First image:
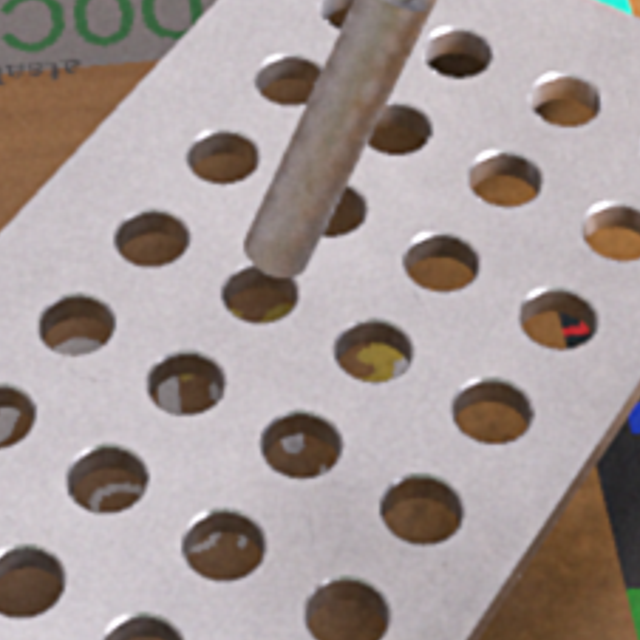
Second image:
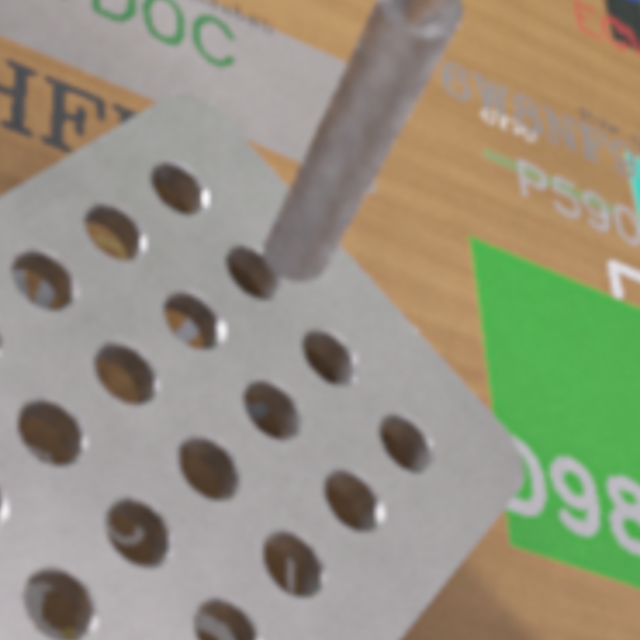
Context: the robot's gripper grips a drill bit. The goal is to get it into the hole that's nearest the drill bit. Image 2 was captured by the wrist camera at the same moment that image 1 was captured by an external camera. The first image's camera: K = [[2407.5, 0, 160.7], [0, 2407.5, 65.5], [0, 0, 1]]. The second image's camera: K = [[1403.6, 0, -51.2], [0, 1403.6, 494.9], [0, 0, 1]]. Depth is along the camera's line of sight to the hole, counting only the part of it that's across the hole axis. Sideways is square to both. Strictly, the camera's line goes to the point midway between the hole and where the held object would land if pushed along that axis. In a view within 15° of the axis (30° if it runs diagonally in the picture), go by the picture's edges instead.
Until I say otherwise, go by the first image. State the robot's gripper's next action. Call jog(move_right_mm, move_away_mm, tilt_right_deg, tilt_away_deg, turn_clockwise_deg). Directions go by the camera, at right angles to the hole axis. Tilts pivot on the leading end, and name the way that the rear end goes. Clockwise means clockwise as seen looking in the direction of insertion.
jog(3.4, -2.5, -20, -8, 0)
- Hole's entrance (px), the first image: (301,444)
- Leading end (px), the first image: (273,257)
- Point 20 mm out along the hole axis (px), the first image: (301,349)
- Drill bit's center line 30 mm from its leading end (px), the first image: (362,70)
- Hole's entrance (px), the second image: (126,372)
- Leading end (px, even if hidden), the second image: (293,258)
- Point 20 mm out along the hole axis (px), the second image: (205,296)
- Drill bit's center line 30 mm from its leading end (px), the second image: (377,91)
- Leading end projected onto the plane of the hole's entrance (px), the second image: (145,395)
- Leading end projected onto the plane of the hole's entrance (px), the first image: (275,428)

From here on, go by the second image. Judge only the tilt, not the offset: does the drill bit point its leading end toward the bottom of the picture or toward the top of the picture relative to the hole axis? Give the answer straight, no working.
Down

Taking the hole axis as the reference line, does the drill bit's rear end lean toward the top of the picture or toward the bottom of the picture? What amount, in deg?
Up, 13.2°
